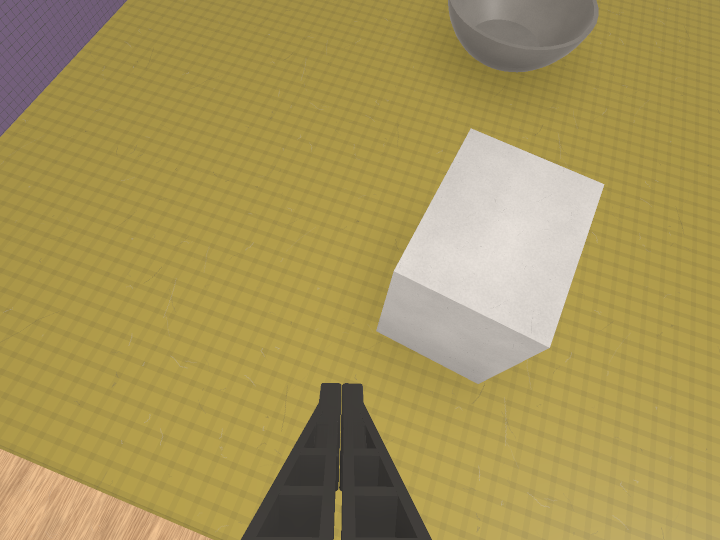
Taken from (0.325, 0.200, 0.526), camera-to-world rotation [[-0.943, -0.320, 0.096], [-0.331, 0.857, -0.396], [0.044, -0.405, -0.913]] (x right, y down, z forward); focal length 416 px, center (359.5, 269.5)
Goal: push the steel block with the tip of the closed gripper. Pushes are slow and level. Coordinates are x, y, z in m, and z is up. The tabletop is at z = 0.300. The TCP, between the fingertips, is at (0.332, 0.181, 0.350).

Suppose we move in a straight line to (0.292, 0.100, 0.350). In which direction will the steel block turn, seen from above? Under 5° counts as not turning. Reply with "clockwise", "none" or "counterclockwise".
none
